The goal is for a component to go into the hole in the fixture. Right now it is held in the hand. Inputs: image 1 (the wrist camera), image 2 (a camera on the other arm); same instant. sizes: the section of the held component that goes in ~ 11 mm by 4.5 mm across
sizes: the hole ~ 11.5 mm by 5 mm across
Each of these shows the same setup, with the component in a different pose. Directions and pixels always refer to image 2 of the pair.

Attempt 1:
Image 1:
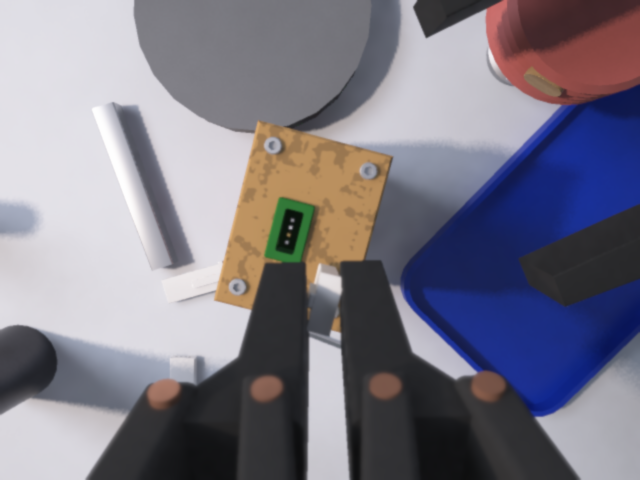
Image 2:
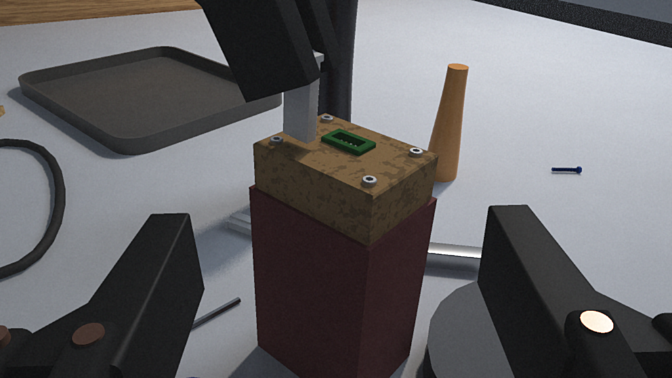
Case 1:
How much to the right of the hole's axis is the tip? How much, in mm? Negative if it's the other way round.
-16.3
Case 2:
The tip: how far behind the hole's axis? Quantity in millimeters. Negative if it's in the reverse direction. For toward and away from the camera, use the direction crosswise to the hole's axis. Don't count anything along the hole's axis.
-1.8
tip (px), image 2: [299, 136]
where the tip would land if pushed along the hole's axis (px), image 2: [299, 139]

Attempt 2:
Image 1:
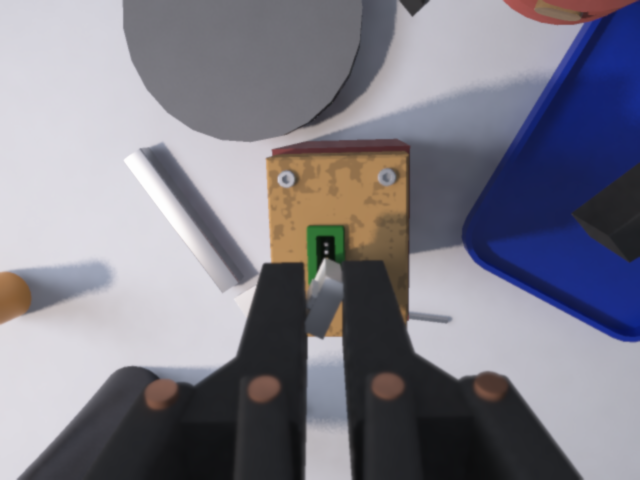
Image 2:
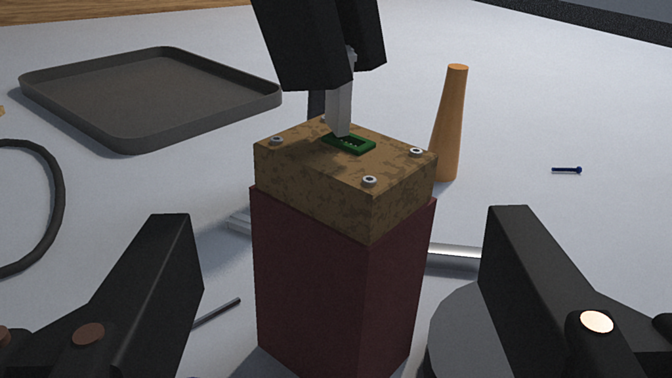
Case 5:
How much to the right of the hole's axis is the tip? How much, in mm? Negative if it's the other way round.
-4.2
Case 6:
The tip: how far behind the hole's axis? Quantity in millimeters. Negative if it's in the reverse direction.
3.9
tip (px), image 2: [336, 128]
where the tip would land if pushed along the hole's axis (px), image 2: [336, 133]

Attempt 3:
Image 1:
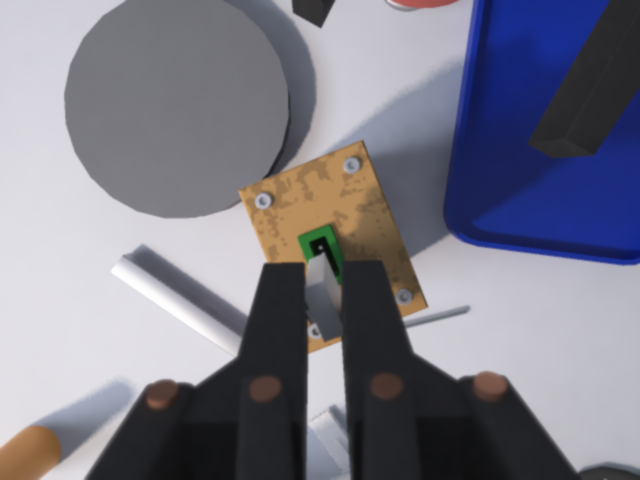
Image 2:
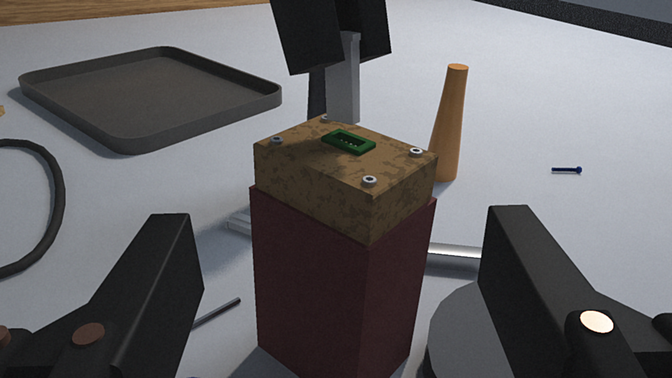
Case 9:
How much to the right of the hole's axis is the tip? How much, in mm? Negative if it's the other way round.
-2.1
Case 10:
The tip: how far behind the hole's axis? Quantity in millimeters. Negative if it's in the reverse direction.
3.3
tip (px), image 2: [343, 121]
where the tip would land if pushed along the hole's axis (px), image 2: [342, 134]

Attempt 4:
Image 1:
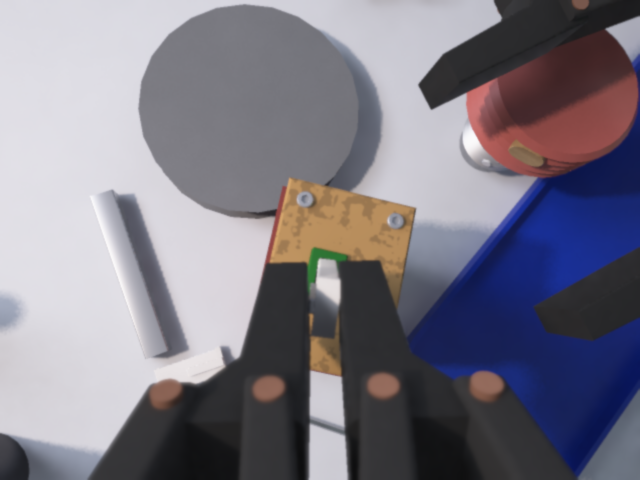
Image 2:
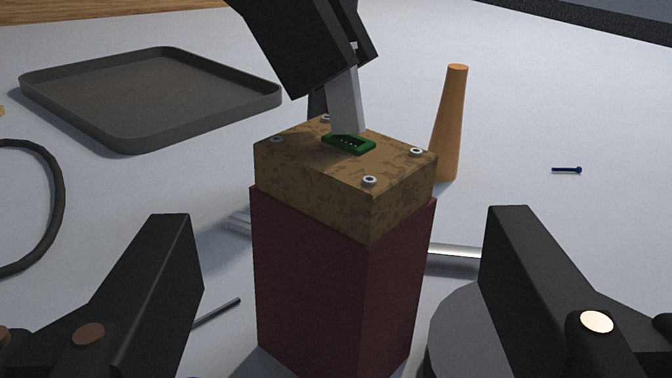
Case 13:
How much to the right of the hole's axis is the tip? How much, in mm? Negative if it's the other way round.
0.0
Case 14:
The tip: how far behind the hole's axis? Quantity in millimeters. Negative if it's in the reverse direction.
0.0
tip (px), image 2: [349, 133]
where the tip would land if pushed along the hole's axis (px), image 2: [348, 139]
